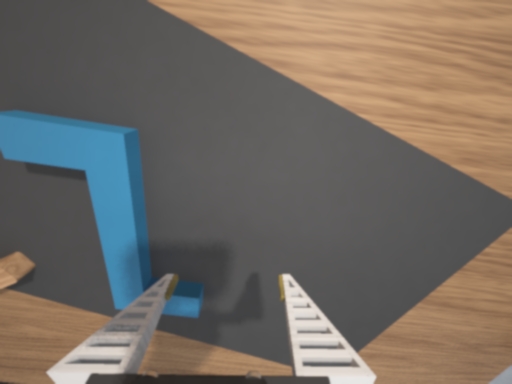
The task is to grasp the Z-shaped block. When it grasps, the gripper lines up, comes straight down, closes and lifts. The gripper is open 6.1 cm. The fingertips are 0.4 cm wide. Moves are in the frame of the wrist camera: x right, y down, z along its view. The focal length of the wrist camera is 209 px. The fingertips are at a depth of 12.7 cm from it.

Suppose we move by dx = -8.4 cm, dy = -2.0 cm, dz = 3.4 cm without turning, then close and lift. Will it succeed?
Yes

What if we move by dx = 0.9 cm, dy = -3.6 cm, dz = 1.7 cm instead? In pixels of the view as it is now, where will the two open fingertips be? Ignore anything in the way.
(200, 214) and (289, 214)

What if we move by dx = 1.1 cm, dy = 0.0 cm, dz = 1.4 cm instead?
(202, 268) and (293, 268)

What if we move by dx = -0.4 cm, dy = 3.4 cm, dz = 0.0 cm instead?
(171, 332) and (271, 333)
